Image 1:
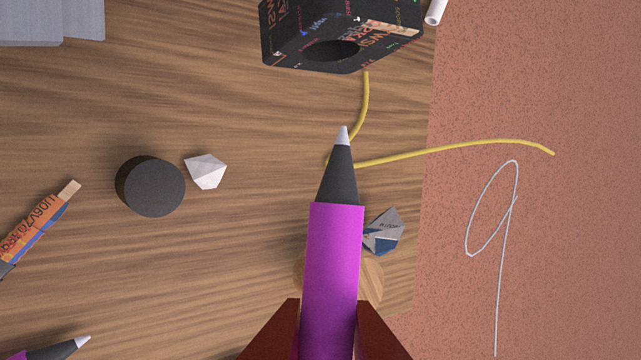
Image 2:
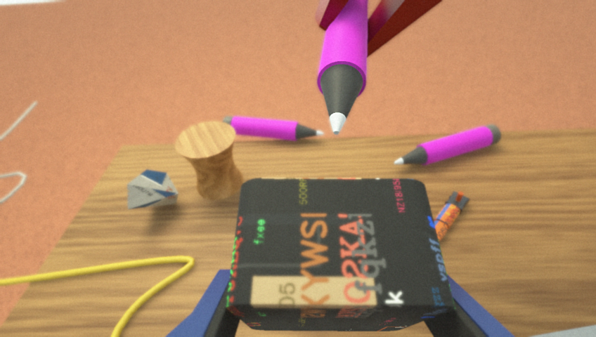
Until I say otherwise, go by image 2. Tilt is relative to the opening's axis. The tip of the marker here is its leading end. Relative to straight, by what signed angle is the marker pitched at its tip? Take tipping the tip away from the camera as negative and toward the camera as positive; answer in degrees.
+7°

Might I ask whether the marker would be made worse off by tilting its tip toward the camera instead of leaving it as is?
Yes

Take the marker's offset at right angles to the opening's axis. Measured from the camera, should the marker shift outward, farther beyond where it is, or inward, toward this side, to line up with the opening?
Outward

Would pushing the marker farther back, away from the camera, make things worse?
No

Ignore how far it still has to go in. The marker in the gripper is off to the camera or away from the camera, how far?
To the camera, 5 mm.

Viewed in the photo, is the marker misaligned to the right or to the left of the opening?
Right

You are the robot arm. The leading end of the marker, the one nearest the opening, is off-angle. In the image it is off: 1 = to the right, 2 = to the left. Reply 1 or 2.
2

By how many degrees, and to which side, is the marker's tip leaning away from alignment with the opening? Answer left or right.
7 degrees, left
